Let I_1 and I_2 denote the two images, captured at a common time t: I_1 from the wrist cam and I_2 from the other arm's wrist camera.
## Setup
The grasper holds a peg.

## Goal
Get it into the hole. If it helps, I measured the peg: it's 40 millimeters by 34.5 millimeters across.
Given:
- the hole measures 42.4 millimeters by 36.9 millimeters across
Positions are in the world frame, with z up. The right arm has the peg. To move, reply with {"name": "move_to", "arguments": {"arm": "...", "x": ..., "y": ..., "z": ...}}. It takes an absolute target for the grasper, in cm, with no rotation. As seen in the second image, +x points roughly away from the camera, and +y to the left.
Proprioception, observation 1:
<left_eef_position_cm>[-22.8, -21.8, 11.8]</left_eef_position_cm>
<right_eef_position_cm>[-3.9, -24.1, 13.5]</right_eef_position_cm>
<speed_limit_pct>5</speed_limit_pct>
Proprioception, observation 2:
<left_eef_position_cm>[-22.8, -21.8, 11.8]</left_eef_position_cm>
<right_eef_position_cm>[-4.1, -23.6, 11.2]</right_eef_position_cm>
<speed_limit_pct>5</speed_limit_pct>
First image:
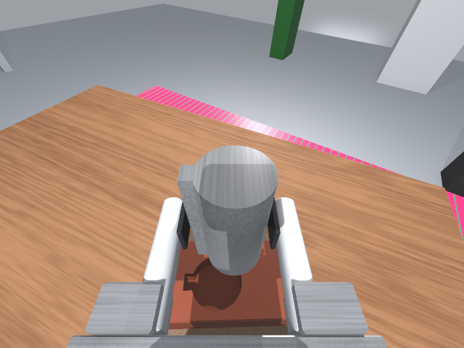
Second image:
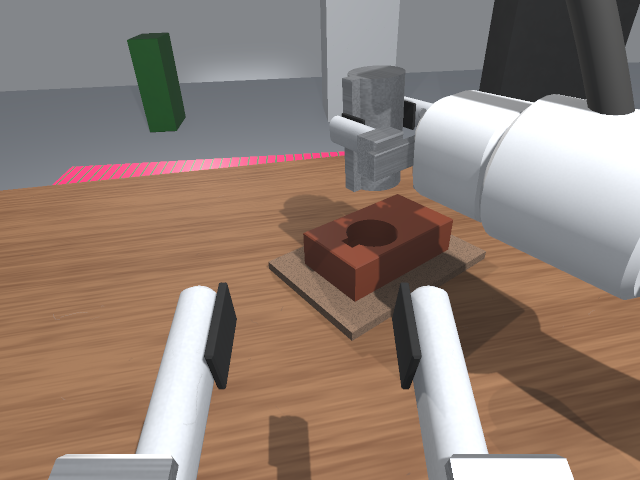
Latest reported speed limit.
5%
